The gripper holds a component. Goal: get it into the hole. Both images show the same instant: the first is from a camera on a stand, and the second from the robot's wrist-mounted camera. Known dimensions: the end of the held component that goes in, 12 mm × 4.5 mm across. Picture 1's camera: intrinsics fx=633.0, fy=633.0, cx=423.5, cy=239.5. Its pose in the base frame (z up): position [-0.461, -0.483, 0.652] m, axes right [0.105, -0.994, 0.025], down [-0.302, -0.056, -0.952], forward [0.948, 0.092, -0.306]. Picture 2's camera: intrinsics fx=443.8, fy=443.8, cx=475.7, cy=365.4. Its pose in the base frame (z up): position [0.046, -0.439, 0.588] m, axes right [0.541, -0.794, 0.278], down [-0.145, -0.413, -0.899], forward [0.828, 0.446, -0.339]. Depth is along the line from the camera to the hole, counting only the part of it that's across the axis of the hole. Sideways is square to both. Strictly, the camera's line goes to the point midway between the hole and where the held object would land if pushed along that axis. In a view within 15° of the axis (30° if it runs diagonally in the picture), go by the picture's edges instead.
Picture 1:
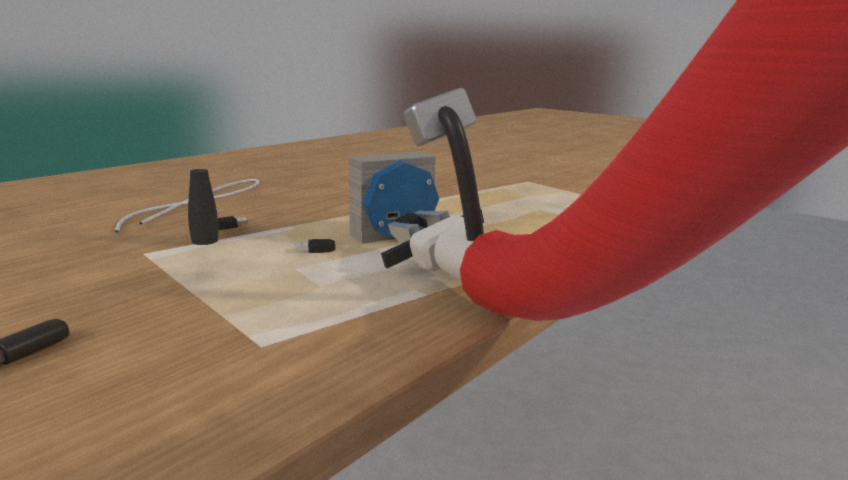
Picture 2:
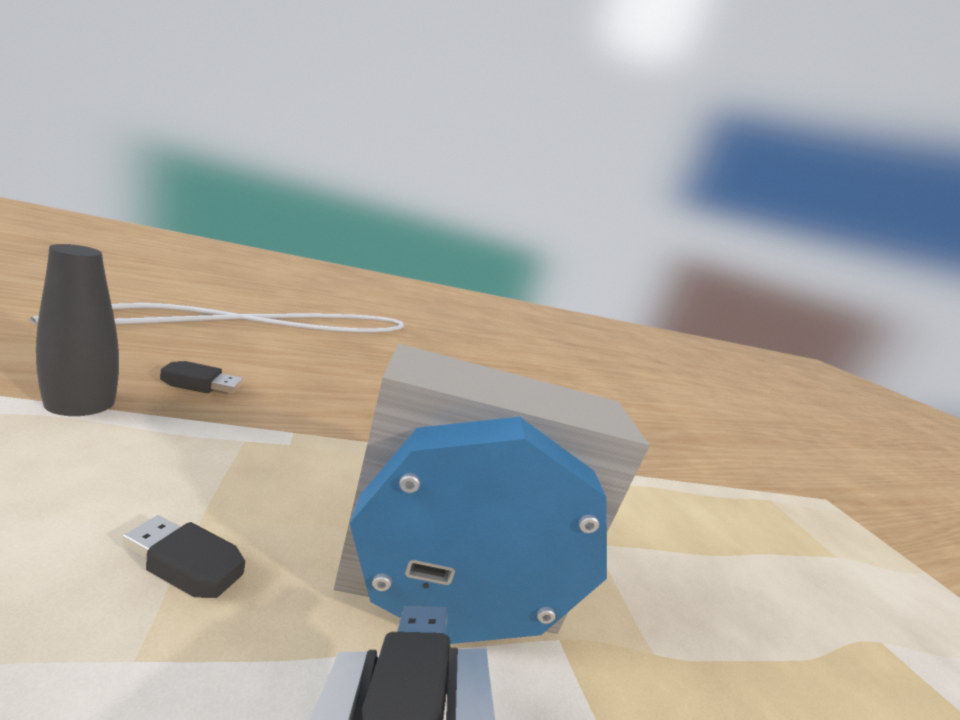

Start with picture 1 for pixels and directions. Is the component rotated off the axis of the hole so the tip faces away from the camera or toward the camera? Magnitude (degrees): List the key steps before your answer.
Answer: Tip at (399, 218)
30 mm back along its center line: (410, 222)
If it were straight, that would be at (413, 226)
The difference has a component of 4.7 px toward the camera
At about 0.9 px/mm, that's 4.7 / 0.9 = 5.2 mm
Its back end leans asin(5.2 / 30) = 10° that way, so its tip points away from the camera
Answer: 10° away
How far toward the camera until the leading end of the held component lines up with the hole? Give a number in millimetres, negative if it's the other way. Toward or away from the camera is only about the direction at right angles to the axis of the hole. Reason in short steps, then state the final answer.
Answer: Picture 1: tip at (399, 218), hole at (393, 215)
Picture 2: tip at (425, 612), hole at (430, 572)
Let g be the gap along the axis, d the offset away from picture 1's camera, and s the offset downward in picture 1
s ≈ 0.1 mm
In picture 1 it looks 7.1 mm out along the axis: 0.51 g + 0.86 d = 7.1
In picture 2 it looks 10.1 mm out along the axis: 0.72 g + 0.46 d + 0.52 s = 10.1
Solving: g = 14.0 mm, d = 0.0 mm
Answer: 0.0
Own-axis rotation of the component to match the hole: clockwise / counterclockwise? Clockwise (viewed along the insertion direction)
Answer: clockwise
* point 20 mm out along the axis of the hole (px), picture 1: (402, 220)
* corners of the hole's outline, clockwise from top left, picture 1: (387, 213), (398, 212), (398, 217), (387, 218)
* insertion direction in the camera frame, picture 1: [-0.49, -0.28, 0.83]
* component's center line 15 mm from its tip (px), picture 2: (416, 658)
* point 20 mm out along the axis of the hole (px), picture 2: (424, 632)
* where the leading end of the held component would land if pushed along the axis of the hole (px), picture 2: (429, 572)
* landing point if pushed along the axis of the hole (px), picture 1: (392, 215)
